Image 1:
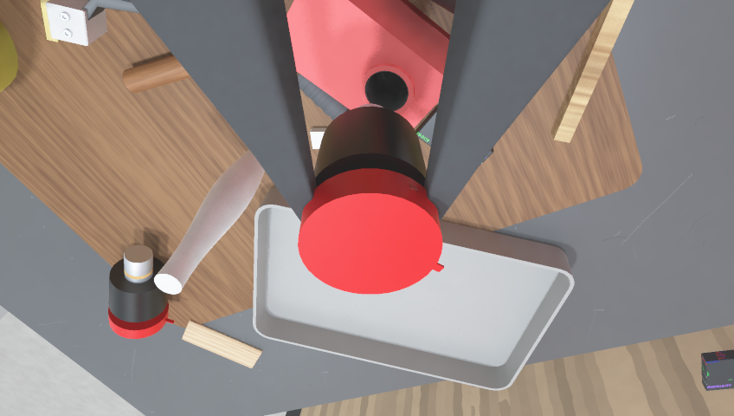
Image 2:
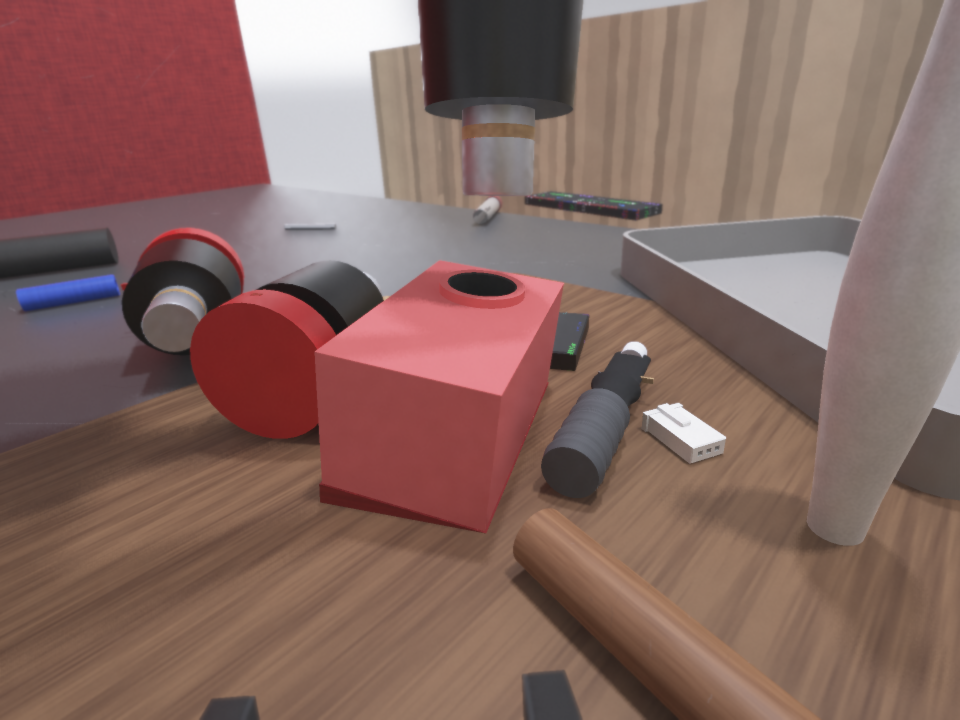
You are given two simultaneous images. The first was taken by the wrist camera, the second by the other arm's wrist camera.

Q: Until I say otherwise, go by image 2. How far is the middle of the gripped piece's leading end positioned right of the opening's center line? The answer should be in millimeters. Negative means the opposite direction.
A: 1.9

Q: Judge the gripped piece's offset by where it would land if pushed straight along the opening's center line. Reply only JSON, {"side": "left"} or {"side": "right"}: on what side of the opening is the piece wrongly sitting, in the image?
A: {"side": "right"}

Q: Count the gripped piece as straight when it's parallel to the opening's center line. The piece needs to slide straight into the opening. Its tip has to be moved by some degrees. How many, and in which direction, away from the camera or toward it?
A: 12 degrees, away from the camera.

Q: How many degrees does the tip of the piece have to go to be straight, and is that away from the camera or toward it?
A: 12°, away from the camera

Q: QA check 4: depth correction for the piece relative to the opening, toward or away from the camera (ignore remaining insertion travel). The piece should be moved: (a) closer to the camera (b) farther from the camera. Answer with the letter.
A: b

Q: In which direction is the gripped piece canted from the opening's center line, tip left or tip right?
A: Right

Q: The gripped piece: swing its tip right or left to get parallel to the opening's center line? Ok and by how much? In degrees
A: Left, 5°
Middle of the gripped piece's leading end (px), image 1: (370, 123)
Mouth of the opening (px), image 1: (386, 92)
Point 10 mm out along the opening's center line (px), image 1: (382, 102)
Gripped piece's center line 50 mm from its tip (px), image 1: (370, 194)
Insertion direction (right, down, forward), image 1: [0.22, -0.66, 0.72]
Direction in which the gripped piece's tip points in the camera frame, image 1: [0.00, -0.66, 0.75]
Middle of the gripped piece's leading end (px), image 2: (497, 195)
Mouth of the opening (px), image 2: (482, 283)
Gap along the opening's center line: 27.1 mm
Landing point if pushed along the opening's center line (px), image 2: (488, 285)
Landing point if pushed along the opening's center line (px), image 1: (382, 94)

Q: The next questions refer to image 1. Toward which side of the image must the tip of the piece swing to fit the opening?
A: Right

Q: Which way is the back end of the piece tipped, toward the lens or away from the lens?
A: Toward the lens

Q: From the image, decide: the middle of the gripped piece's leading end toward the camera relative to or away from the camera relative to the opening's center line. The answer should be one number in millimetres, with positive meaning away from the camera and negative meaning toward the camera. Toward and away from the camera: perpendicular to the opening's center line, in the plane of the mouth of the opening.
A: 1.9

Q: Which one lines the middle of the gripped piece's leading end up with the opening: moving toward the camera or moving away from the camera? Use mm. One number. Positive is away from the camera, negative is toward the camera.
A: -1.9
